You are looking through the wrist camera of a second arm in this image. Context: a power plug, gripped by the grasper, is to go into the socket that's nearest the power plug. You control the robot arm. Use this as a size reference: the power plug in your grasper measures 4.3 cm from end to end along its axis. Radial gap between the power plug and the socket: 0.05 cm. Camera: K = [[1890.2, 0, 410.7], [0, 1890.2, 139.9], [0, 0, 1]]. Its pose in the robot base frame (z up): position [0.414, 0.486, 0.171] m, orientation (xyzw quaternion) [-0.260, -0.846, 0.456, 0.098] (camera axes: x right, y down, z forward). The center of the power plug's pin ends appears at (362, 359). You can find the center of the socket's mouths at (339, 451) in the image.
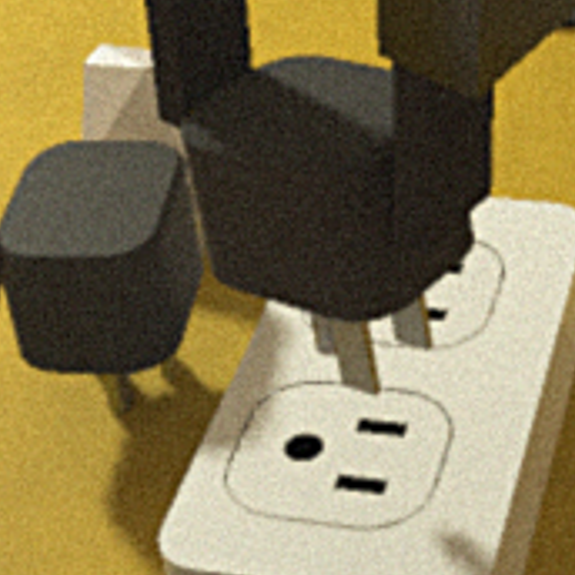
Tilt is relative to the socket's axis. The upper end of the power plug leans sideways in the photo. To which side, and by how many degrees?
Left, 3°
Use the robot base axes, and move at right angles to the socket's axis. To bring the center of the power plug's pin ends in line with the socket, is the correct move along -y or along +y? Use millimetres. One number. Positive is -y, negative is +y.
4
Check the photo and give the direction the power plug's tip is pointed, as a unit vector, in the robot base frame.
[0.00, 0.14, -0.99]
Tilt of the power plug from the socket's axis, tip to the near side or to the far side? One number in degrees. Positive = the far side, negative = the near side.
-7
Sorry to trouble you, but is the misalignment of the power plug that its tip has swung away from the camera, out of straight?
No
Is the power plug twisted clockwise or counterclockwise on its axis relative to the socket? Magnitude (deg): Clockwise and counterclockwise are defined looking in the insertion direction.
clockwise, 23°
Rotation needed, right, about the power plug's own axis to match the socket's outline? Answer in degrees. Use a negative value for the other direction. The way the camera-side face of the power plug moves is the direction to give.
23
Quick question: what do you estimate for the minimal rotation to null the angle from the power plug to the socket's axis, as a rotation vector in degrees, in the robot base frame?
[-8, 0, 0]
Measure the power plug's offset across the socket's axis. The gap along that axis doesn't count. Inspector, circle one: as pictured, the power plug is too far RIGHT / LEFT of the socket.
Right
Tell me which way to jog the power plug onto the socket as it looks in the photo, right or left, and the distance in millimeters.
Left, 5 millimeters
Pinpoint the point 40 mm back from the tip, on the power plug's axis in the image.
(317, 122)
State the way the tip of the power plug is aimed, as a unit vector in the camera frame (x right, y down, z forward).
[0.14, 0.88, 0.46]
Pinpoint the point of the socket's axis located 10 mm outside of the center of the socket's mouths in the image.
(333, 404)
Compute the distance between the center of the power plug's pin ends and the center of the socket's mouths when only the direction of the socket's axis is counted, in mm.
20 mm
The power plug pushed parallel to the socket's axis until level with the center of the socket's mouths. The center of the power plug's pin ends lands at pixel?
(373, 455)
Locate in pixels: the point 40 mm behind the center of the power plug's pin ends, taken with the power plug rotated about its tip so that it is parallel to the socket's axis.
(336, 138)
